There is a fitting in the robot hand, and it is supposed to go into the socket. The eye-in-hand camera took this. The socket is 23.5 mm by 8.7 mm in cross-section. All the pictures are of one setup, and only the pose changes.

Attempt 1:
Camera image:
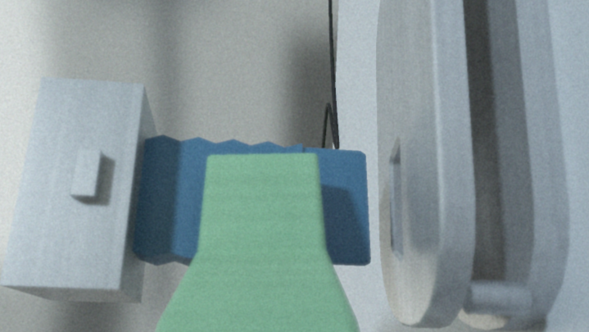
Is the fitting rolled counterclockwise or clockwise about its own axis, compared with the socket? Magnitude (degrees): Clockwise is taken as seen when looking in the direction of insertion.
Counterclockwise, 7°
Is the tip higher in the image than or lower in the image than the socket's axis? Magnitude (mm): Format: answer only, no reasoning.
Lower, 2.4 mm
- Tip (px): [362, 211]
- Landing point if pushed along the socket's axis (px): [394, 212]

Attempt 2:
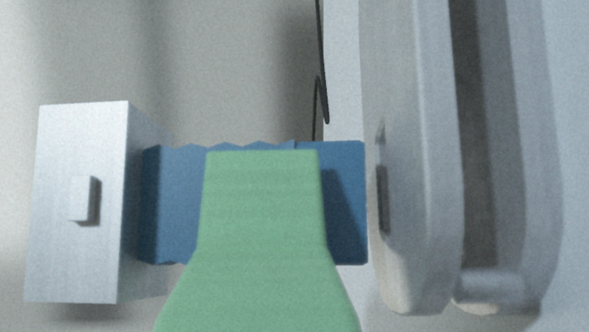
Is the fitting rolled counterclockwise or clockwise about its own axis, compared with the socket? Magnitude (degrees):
0°
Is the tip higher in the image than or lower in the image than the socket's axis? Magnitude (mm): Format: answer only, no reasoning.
Lower, 3.9 mm
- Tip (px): [365, 203]
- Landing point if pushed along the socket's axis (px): [382, 203]

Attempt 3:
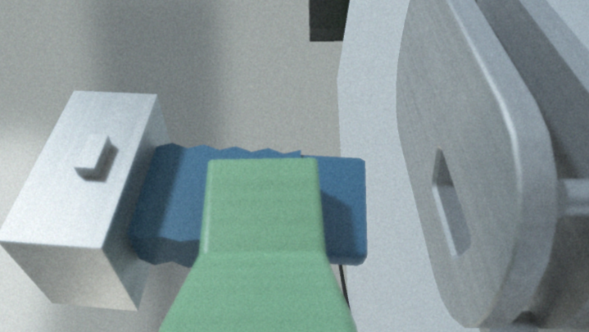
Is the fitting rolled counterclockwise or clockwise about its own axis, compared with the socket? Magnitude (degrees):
Clockwise, 6°
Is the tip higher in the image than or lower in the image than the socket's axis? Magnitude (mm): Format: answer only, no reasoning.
Lower, 2.1 mm
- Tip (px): [363, 215]
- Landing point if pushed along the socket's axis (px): [443, 215]
